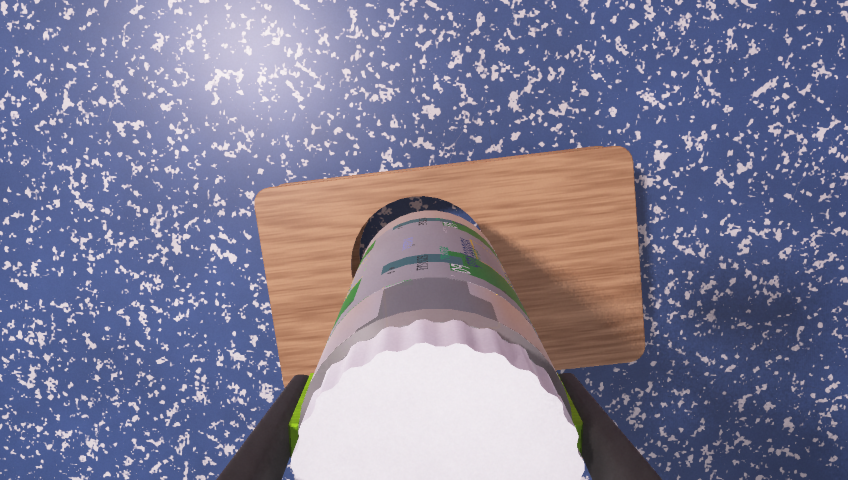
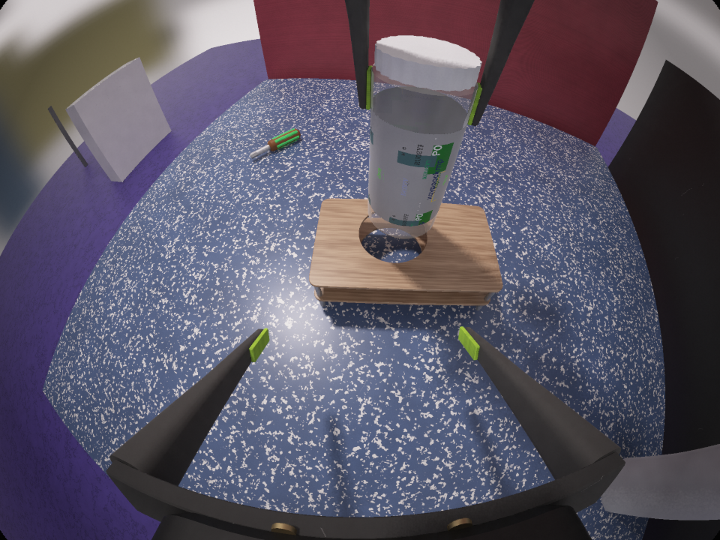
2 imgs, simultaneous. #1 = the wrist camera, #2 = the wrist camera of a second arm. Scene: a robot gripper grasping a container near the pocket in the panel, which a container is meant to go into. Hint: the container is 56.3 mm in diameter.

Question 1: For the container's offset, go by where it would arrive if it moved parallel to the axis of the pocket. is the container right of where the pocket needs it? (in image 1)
yes
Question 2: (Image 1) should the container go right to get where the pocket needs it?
no
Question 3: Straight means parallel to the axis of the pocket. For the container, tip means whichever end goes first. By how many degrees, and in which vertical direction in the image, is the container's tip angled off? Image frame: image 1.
3° up
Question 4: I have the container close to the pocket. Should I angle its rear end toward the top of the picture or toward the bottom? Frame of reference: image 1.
Top
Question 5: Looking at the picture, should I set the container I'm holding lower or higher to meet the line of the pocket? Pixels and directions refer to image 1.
lower
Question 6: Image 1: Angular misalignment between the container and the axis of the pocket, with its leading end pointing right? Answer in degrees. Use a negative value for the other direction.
-1
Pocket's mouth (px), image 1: (420, 266)
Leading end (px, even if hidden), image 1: (429, 278)
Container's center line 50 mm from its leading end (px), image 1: (431, 321)
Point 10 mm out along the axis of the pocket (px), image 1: (420, 270)
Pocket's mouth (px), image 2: (393, 233)
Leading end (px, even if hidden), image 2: (401, 211)
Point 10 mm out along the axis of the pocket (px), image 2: (394, 226)
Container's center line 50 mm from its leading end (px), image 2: (410, 166)
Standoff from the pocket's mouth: 29.3 mm
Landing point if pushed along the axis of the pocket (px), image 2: (398, 233)
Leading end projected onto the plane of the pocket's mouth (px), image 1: (430, 264)
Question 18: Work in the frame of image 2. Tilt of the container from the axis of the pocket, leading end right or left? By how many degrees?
Left, 1°
